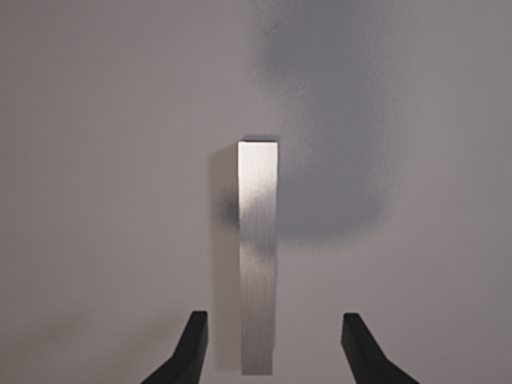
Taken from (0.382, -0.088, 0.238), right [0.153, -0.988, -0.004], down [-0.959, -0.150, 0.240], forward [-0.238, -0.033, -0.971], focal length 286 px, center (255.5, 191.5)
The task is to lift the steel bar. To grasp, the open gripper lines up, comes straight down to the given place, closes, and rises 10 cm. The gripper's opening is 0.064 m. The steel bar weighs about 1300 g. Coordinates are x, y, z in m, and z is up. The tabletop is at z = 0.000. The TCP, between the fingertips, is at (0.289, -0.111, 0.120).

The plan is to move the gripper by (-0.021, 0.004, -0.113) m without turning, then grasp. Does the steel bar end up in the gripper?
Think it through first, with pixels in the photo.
Open fingertips: (222, 256) and (295, 257)
Their height above the table: 0.008 m
Way in: clear.
The fingers overlap it by 0.022 m from their tips.
Width at the pads: 0.027 m
Once gripped, the pads press on it head-on.
Weight: about 1300 g
Center of mass: (257, 262), 0.002 m horizontally from the middle of where it's gripped
The pads can hold that.
Answer: Yes
